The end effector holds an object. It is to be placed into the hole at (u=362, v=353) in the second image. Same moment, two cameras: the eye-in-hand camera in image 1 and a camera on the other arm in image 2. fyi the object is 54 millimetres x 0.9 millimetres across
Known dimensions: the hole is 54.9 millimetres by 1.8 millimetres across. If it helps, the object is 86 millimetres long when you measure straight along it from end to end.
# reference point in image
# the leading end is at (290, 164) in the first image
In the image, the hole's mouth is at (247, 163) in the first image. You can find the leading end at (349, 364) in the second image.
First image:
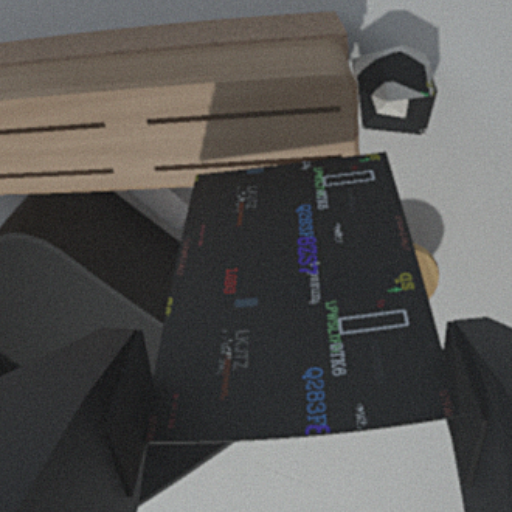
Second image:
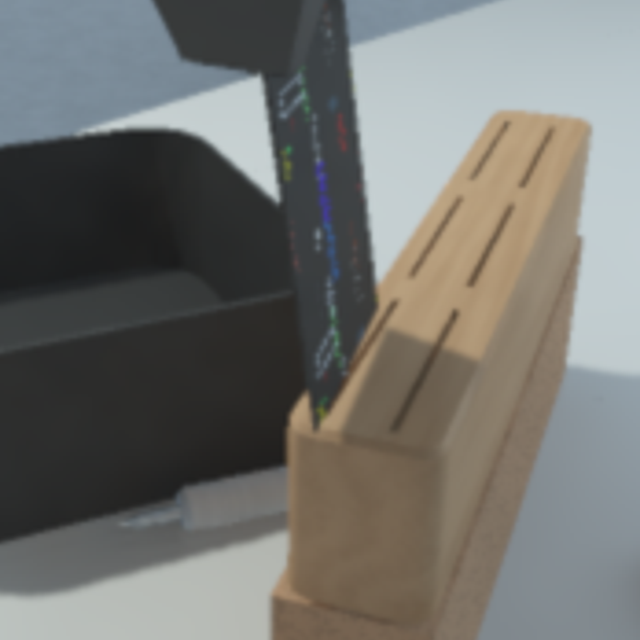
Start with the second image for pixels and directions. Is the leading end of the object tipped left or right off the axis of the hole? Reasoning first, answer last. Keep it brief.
Leading end at (349, 364)
50 mm back along its center line: (319, 133)
If it were straight, that would be at (358, 135)
The difference has a component of 39.5 px left
At about 5.29 px/mm, that's 39.5 / 5.29 = 7.5 mm
Its back end leans asin(7.5 / 50) = 9° that way, so its leading end points right
Answer: right

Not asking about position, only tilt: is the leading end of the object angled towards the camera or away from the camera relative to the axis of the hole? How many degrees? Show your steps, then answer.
If it were straight, the object would be seen about 60° from end-on
It's seen about 63° from end-on
Its back end leans 63 - 60 = 3° away from the camera, so its leading end points towards the camera
Answer: towards, 3°

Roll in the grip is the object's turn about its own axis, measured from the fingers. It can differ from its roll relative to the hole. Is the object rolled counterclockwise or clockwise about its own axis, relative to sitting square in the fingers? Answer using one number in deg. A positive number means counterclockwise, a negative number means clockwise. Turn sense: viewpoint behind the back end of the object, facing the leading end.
+6

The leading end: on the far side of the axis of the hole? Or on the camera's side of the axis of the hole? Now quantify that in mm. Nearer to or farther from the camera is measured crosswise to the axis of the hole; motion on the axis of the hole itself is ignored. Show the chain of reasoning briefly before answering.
The second image: leading end at (349, 364), hole at (362, 353)
The first image: leading end at (290, 164), hole at (247, 163)
Let g be the gap along the axis, d the offset away from the second image's camera, and s the offset to the right in the second image
s ≈ -2.7 mm
In the second image it looks -2.4 mm out along the axis: 0.87 g + 0.5 d = -2.4
In the first image it looks 11.9 mm across the axis (right is positive): -0.86 d - 0.5 s = 11.9
Solving: g = 4.3 mm, d = -12.3 mm
Answer: camera's side, 12.3 mm

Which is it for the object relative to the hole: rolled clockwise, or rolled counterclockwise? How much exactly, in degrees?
counterclockwise, 4°

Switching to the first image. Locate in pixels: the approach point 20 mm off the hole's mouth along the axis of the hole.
(241, 194)

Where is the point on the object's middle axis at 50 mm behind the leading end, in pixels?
(293, 290)

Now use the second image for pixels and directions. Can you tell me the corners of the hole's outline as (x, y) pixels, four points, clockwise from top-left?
(392, 300), (399, 301), (327, 417), (319, 415)

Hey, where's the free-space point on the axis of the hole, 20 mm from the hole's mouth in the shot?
(366, 271)

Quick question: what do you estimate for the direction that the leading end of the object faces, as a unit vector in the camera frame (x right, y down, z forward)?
[0.14, 0.89, 0.43]

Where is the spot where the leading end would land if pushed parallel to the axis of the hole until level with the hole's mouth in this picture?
(348, 382)

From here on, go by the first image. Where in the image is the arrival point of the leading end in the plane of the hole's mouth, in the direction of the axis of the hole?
(290, 158)

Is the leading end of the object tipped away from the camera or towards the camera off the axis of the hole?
towards

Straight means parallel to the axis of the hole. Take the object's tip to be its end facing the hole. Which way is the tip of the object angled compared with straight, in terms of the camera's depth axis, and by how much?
Toward the camera, 9°
